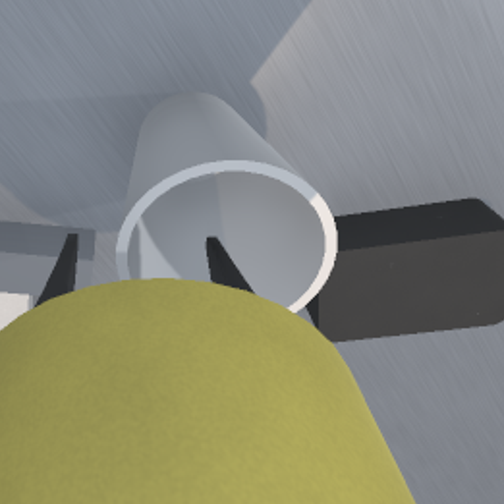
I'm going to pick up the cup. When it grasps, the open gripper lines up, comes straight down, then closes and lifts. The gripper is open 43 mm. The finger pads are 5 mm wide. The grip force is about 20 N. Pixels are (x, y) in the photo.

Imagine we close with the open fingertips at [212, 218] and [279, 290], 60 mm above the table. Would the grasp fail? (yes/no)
no
